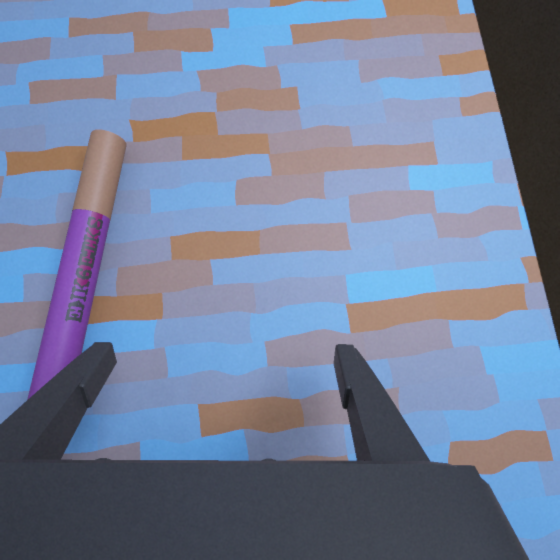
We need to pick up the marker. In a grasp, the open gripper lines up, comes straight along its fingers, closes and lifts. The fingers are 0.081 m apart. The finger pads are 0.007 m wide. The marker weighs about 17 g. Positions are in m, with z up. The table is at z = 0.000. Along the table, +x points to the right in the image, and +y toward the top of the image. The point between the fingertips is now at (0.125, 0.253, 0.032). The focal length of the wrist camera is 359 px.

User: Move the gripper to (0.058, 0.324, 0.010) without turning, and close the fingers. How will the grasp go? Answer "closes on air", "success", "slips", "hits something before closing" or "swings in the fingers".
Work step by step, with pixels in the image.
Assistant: Open fingertips: (2, 196) and (178, 199)
Their height above the table: 0.010 m
Way in: clear.
The fingers overlap it by 0.010 m from their tips.
Width at the pads: 0.015 m
Once gripped, the pads press on it about 5° from head-on.
Weight: about 17 g
Center of mass: (77, 277)
The pads can hold that.
Answer: success
